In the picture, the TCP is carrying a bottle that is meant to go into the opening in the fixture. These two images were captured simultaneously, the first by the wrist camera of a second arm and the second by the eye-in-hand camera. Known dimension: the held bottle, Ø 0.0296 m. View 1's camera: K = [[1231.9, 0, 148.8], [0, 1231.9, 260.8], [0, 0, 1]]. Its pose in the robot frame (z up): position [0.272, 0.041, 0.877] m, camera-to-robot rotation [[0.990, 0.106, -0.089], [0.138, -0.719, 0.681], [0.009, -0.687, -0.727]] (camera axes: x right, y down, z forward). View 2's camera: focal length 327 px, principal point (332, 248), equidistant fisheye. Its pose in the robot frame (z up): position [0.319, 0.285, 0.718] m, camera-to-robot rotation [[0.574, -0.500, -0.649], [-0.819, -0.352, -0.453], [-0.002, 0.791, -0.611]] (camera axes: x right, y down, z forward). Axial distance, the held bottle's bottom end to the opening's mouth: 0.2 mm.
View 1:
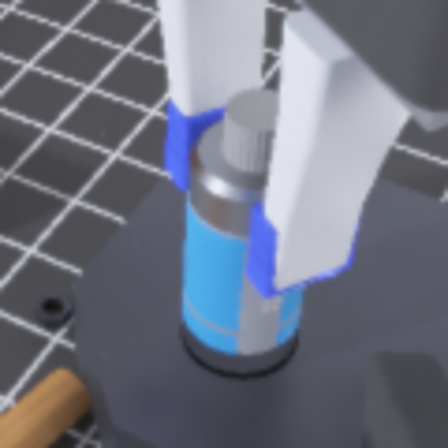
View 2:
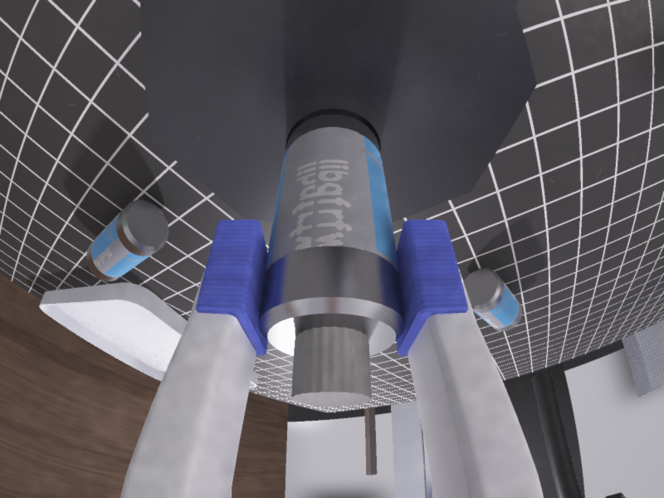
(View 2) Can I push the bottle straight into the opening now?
Yes. It's lined up and straight, so push it straight in.
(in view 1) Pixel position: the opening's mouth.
(239, 333)
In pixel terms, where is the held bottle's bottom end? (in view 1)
(239, 332)
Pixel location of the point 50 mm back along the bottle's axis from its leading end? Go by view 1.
(251, 192)
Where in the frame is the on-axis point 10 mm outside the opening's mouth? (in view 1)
(242, 307)
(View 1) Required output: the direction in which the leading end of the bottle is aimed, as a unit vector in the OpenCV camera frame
[-0.01, 0.69, 0.73]
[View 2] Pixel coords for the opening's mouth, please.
(333, 150)
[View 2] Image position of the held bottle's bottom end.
(332, 151)
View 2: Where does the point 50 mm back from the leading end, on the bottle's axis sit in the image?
(332, 286)
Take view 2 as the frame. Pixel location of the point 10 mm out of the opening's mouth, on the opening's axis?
(333, 169)
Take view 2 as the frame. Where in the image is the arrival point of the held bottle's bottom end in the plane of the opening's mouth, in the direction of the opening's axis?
(332, 150)
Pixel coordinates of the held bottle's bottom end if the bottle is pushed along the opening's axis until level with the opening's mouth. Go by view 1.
(239, 333)
